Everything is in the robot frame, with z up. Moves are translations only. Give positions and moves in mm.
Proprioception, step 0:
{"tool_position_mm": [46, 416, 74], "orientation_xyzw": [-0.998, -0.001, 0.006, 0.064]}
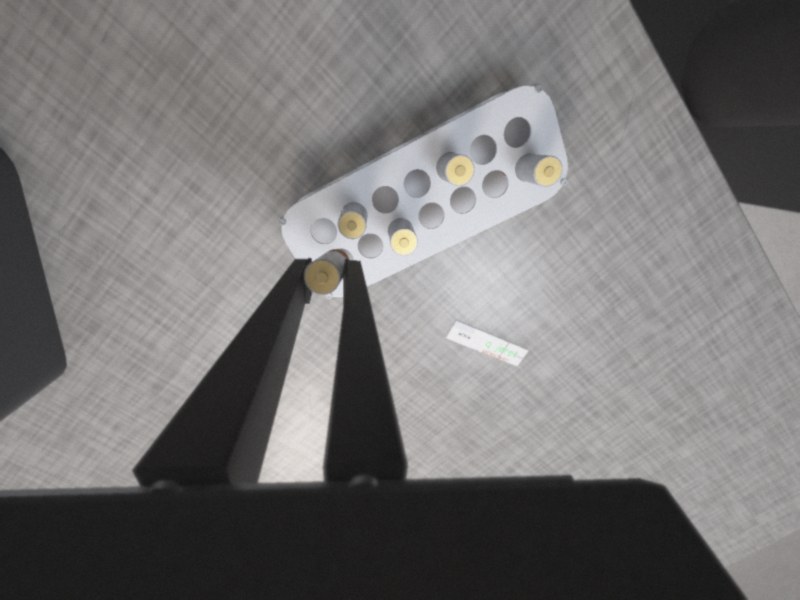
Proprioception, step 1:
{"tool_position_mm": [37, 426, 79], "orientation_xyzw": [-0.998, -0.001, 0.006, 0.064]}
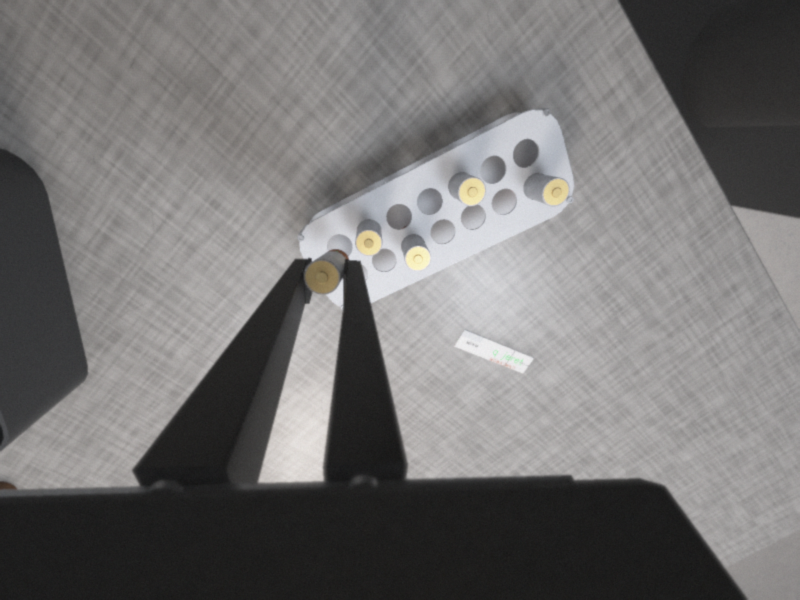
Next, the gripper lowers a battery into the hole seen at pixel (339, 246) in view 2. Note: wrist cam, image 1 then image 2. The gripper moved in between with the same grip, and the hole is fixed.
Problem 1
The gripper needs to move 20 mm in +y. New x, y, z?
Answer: [37, 446, 79]
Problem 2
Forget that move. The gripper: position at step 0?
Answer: [46, 416, 74]
